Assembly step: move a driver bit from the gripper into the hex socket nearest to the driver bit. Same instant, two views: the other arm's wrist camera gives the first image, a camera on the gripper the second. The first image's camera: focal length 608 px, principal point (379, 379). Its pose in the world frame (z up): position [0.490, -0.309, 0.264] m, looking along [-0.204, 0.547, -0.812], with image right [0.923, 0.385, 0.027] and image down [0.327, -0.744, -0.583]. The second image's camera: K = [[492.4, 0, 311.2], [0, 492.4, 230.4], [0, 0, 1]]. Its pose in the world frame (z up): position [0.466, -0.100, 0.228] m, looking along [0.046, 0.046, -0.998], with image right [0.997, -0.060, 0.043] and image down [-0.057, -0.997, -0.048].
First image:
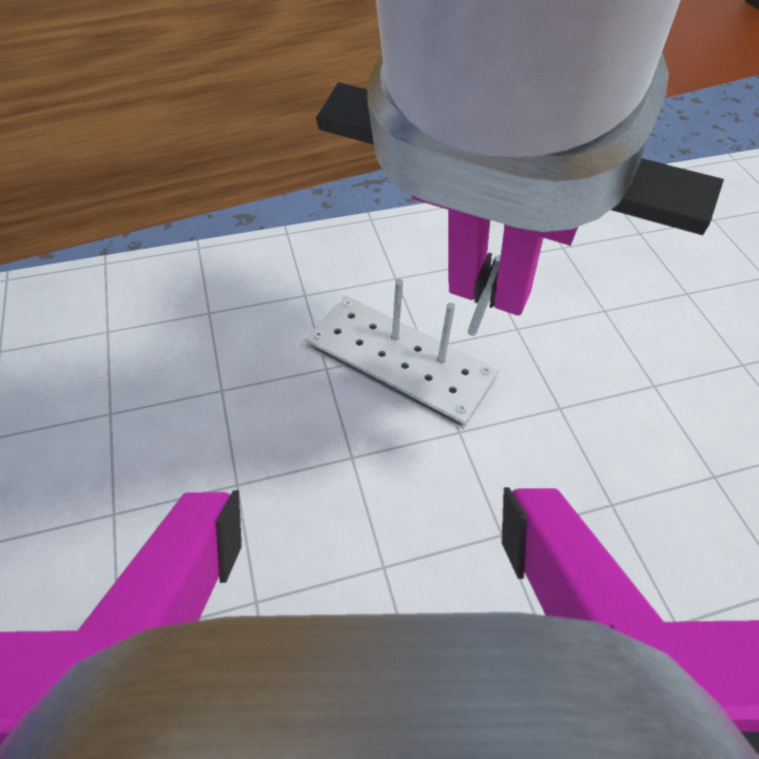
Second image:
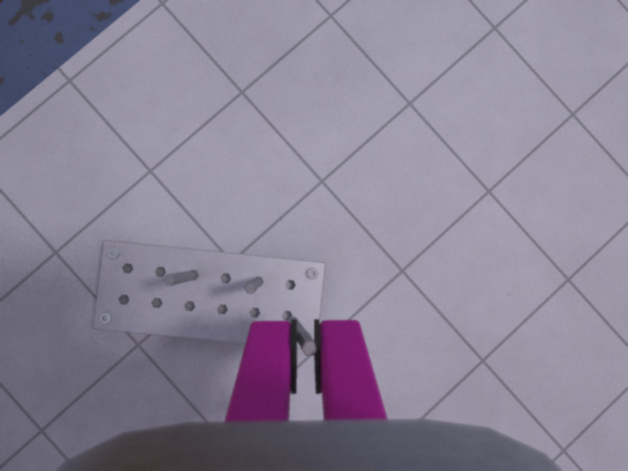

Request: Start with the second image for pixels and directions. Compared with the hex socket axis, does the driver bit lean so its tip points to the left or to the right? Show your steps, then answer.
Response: Tip at (292, 322)
30 mm back along its center line: (302, 336)
If it were straight, that would be at (293, 336)
The difference has a component of 8.9 px to the right
At about 3.39 px/mm, that's 8.9 / 3.39 = 2.6 mm
Its tail end leans asin(2.6 / 30) = 5° that way, so its tip points to the left
So: left
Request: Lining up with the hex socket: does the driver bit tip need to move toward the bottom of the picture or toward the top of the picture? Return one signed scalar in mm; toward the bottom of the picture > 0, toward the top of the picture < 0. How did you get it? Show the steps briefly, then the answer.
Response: Tip at (292, 322), hex socket at (287, 315)
Gap along the axis ≈ 43.6 mm
Pushed straight in, it lands at (292, 308)
Its miss has a component of 6.9 px toward the top of the picture
Scale that way ≈ 2.27 px/mm
Offset = 6.9 / 2.27 = 3.0 mm
So: 3.0
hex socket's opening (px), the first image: (452, 389)
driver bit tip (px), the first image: (471, 332)
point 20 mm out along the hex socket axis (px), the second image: (286, 321)
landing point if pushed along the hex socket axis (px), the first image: (459, 387)
